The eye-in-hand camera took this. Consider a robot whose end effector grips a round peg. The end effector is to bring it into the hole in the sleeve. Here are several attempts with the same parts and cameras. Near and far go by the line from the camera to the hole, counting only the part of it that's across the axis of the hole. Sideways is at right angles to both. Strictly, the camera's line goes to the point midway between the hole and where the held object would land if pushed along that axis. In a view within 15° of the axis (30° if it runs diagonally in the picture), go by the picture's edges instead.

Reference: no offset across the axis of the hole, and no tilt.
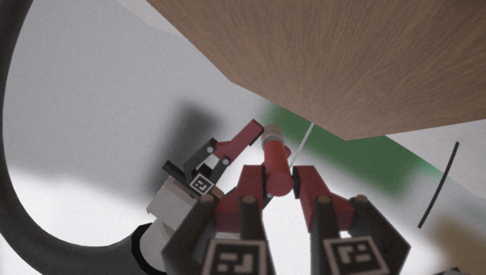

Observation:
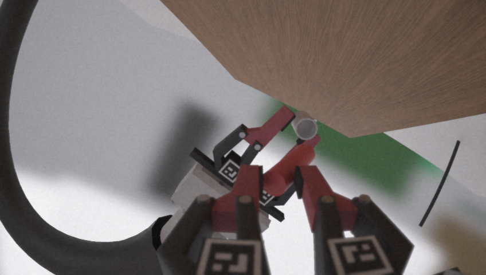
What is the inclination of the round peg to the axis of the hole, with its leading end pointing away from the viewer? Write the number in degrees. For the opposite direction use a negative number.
17
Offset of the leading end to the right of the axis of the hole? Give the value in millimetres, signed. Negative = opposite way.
-8.8
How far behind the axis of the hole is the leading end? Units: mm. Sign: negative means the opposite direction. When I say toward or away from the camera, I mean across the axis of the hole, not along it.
6.6
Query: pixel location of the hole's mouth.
(306,129)
